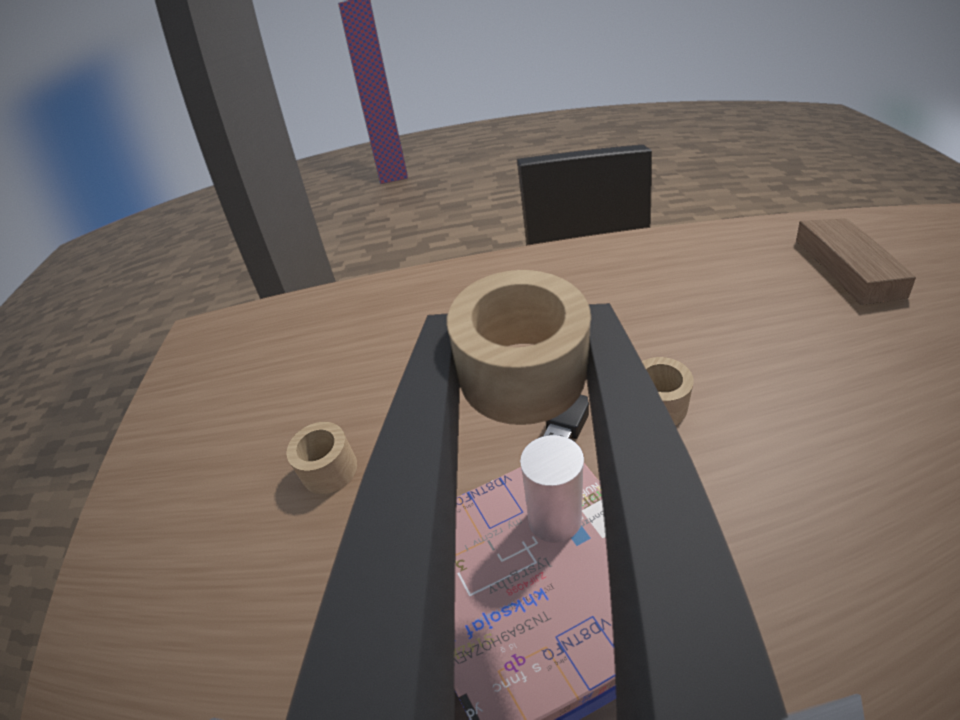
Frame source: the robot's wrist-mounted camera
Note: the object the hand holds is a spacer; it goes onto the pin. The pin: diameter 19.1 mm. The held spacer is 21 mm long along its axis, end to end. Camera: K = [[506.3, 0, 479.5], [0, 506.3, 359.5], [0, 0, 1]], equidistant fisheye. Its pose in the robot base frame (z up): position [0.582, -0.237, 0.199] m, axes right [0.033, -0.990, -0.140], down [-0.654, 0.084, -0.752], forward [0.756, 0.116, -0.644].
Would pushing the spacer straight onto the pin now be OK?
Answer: Not yet. Tilt the spacer's upper end 2° left and 6° away from the camera, pivoting on its lower end. Move the spacer 6 mm right. Then guide it straight on.
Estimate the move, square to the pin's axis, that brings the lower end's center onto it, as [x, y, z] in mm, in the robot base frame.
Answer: [-0.3, -6.0, 0.0]
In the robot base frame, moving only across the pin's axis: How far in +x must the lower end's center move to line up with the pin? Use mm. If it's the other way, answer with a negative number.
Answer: 0
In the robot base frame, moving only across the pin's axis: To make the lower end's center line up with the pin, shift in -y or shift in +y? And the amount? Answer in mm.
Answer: -y, 6 mm
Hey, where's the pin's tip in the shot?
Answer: [552, 459]
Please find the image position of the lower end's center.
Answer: [522, 373]
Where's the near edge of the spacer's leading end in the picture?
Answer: [525, 425]
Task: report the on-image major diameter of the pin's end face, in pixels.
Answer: 63 px
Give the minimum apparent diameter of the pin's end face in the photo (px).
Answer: 49 px
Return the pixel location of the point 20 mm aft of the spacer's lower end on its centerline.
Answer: [518, 315]
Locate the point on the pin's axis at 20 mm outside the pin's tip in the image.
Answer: [549, 414]
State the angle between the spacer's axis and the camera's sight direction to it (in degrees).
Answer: 41°
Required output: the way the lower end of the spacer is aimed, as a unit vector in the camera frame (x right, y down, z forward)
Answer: [0.11, 0.68, 0.73]
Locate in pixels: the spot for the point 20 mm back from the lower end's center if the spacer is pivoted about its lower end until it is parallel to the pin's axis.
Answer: [514, 309]
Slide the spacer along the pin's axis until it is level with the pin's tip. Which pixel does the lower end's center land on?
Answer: [532, 460]
